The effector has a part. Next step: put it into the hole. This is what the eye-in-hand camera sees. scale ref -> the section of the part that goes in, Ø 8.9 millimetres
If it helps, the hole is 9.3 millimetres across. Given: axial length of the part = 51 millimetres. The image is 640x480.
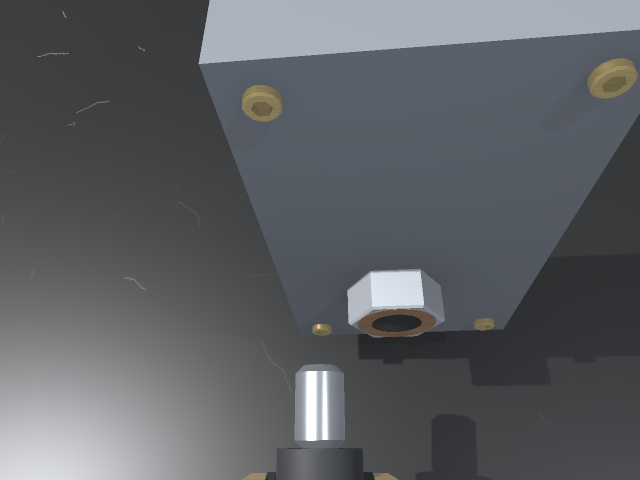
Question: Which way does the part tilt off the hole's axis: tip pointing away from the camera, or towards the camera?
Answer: Towards
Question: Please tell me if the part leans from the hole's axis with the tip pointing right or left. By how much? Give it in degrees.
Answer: 0 degrees
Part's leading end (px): x=319, y=366
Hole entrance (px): x=396, y=323
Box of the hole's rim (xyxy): [371, 314, 421, 332]
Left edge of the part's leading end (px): x=302, y=366
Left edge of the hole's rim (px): x=371, y=324
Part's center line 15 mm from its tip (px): x=319, y=454
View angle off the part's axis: 82 degrees
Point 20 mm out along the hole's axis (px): x=405, y=437
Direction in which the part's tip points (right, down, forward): [0.00, -0.93, 0.37]
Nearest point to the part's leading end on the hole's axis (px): x=399, y=362
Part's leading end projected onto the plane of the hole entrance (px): x=319, y=328
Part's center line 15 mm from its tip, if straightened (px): x=319, y=454
